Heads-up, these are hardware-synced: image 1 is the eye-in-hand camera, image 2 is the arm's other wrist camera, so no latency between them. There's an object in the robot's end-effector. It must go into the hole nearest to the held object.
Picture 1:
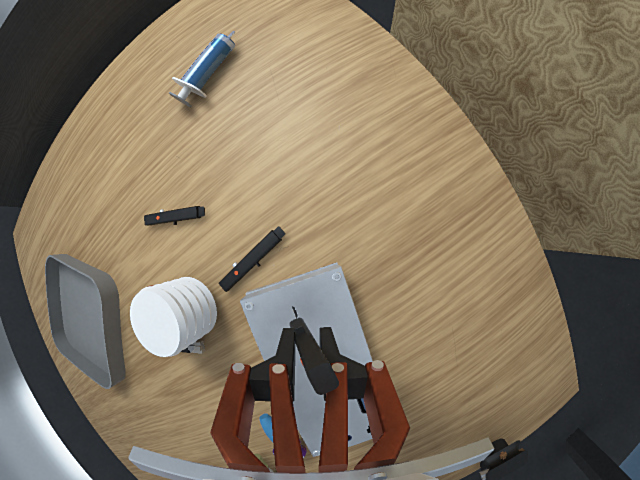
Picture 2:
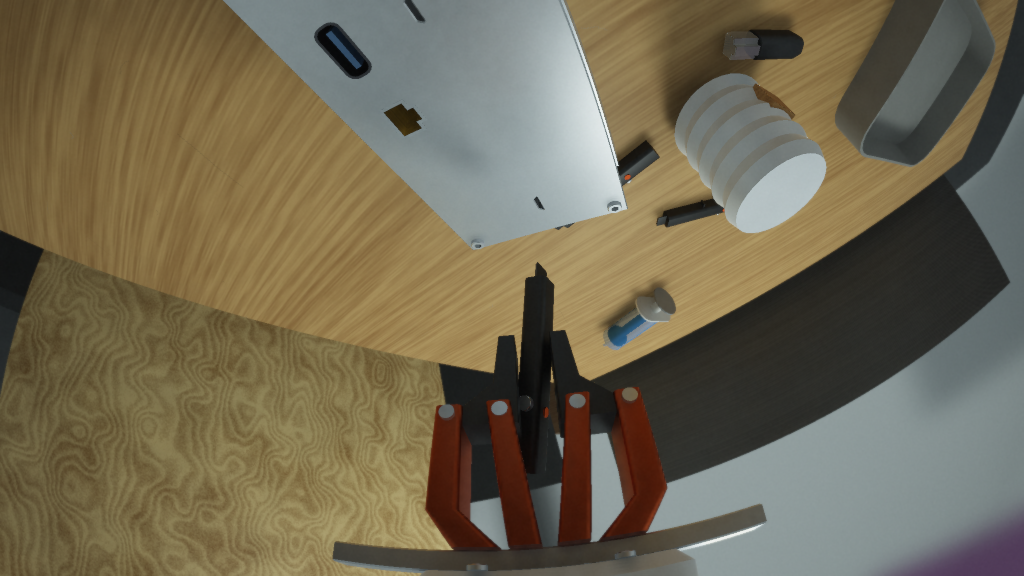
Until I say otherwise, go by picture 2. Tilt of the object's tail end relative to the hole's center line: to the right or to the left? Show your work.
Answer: Leading end at (540, 267)
50 mm back along its center line: (533, 404)
If it were straight, that would be at (553, 403)
The difference has a component of 19.8 px to the left
At about 3.09 px/mm, that's 19.8 / 3.09 = 6.4 mm
Its tail end leans asin(6.4 / 50) = 7° that way, so its leading end points to the right
Answer: left

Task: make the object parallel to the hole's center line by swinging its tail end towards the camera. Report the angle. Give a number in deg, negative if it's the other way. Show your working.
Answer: Leading end at (540, 267)
50 mm back along its center line: (533, 404)
If it were straight, that would be at (553, 403)
The difference has a component of 0.7 px further from the camera
At about 0.47 px/mm, that's 0.7 / 0.47 = 1.5 mm
Its tail end leans asin(1.5 / 50) = 2° that way, so its leading end points nearer to the camera
Answer: 2

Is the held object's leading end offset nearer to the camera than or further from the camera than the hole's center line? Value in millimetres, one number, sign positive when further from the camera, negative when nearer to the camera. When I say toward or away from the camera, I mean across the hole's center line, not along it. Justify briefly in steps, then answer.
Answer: Picture 2: leading end at (540, 267), hole at (538, 204)
Picture 1: leading end at (297, 325), hole at (295, 312)
Let g be the gap along the axis, d the offset away from picture 2's camera, and s the offset to the right in picture 2
s ≈ -1.9 mm
In picture 2 it looks 23.1 mm out along the axis: 0.79 g + 0.62 d = 23.1
In picture 1 it looks 7.3 mm out along the axis: 0.24 g - 0.96 d + 0.15 s = 7.3
Solving: g = 29.6 mm, d = -0.5 mm
Answer: -0.5

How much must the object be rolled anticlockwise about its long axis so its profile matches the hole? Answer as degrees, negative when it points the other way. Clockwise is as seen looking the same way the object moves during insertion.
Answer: -4
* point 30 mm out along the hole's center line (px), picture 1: (294, 324)
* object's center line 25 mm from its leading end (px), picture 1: (303, 337)
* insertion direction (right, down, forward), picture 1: [-0.07, 0.03, 1.00]
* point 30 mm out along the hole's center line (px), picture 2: (545, 267)
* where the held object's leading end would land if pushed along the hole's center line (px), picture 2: (533, 203)
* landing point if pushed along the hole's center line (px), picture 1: (298, 312)

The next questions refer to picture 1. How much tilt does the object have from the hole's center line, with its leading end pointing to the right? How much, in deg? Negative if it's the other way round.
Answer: -7

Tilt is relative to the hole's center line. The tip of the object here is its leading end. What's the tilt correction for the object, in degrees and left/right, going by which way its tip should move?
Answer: 7° right

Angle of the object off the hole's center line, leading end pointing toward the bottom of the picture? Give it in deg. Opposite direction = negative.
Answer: 2

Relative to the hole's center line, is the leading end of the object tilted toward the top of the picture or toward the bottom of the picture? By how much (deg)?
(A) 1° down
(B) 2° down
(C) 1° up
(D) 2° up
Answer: B
